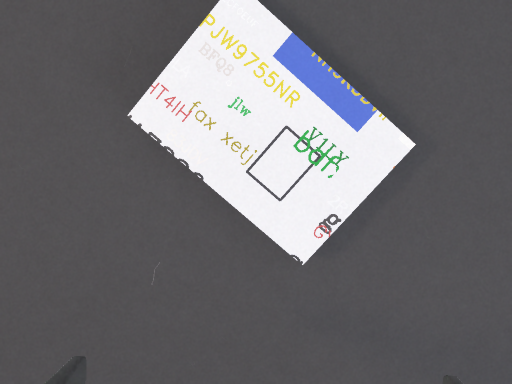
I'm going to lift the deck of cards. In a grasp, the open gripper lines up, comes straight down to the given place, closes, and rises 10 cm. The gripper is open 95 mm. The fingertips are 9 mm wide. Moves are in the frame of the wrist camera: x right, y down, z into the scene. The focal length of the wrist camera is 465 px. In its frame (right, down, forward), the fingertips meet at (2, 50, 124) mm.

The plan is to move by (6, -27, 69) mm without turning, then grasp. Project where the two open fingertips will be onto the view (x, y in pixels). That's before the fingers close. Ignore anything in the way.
(161, 241) and (390, 252)

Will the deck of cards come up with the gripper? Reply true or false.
false
